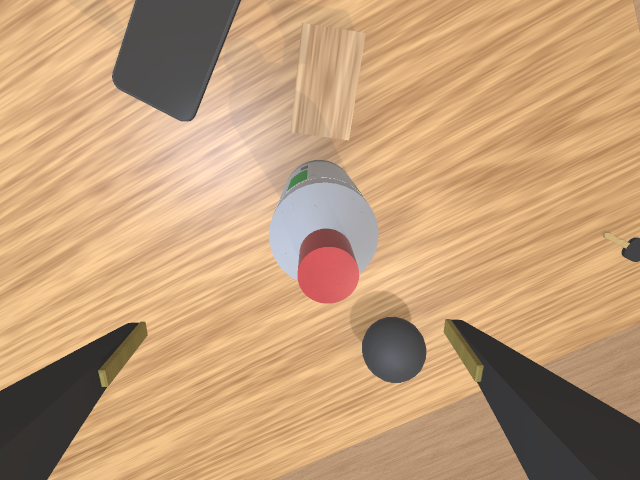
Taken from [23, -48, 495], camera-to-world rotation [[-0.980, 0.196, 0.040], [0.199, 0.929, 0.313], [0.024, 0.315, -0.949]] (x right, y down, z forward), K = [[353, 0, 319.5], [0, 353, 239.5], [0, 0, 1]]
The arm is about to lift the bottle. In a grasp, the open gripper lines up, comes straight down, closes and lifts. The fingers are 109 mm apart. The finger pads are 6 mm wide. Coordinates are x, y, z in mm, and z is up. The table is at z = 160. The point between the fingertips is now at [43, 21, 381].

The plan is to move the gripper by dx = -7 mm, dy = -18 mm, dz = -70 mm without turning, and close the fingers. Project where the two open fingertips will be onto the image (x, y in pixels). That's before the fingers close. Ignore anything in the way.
[205, 224] and [407, 224]

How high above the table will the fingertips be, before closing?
151 mm

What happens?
It slips out as the fingers close.

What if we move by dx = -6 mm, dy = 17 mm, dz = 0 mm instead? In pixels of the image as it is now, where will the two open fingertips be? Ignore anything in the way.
[177, 363] and [463, 359]

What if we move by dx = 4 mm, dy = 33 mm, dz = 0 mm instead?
[165, 400] and [440, 396]

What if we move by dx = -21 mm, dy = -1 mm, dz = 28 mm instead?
[174, 364] and [550, 359]

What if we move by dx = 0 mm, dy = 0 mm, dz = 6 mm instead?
[139, 336] and [449, 333]
